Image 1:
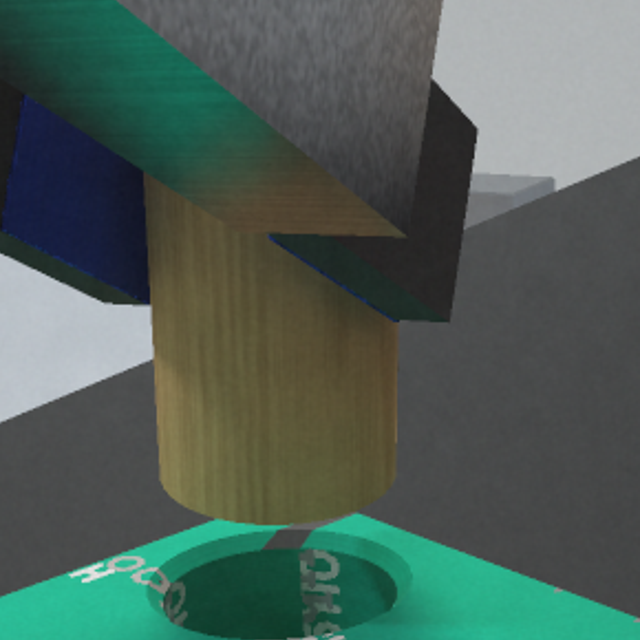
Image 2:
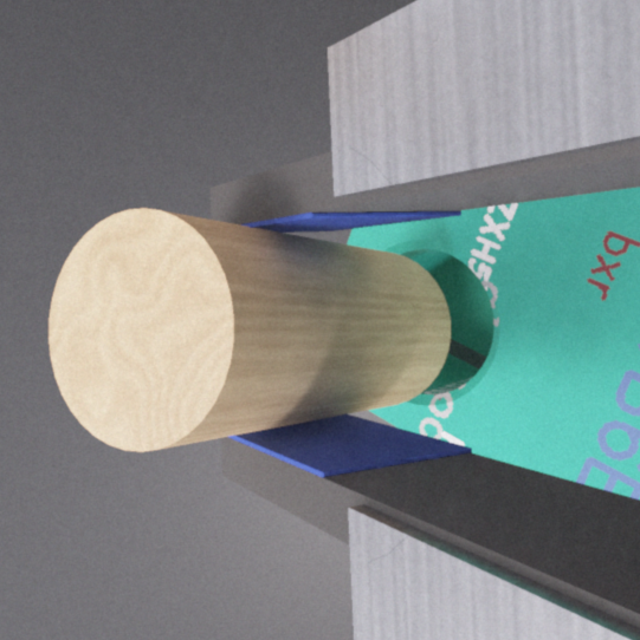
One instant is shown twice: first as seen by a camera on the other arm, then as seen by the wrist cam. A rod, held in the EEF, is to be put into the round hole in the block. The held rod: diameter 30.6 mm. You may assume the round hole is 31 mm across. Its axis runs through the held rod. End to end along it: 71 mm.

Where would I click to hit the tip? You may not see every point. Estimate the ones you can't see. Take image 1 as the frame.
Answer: (277, 469)
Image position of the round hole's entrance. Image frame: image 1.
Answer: (278, 580)
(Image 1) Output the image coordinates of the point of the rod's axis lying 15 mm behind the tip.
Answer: (275, 362)
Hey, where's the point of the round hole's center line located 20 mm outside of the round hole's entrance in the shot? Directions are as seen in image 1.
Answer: (268, 438)
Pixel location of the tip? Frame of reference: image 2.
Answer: (377, 328)
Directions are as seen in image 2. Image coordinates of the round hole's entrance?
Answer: (420, 322)
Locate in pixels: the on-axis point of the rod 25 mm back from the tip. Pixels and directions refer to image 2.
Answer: (314, 328)
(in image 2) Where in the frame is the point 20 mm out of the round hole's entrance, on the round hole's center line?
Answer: (373, 330)
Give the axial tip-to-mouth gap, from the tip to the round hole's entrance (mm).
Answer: 15 mm
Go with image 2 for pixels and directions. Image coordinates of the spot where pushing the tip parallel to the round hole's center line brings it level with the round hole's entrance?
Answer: (412, 322)
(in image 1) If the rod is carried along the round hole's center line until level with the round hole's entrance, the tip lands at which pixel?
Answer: (284, 575)
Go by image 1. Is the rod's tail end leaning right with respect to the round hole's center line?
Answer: Yes
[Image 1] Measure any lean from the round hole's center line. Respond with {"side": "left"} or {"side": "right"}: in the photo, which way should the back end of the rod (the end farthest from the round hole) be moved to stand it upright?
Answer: {"side": "left"}
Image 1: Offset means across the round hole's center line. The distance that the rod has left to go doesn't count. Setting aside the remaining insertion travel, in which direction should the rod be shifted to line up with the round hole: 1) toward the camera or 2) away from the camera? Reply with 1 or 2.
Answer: 1
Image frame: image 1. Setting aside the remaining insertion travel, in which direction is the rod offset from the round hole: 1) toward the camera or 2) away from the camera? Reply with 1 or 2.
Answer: 2
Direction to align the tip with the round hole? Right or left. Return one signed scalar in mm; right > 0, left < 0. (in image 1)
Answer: -1
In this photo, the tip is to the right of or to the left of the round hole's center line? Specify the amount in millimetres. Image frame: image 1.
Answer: Right, 1 mm
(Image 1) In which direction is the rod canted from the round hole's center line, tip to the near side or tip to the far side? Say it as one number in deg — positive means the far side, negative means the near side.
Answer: 6
